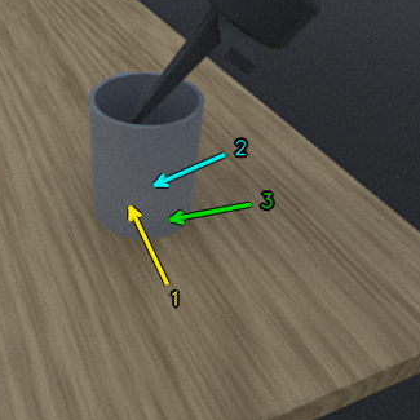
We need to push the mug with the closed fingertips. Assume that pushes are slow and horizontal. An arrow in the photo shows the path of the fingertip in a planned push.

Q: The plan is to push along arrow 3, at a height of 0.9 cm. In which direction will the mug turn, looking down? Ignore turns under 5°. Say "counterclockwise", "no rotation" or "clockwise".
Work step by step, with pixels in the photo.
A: The push goes from (249, 204) to (171, 219).
In the photo, it goes mostly left.
The center of mass is at (142, 157). Projected to the push's height, it's at (141, 190).
The push's line passes below the center of mass.
Pushing left, below the center of mass, turns it clockwise.
Answer: clockwise
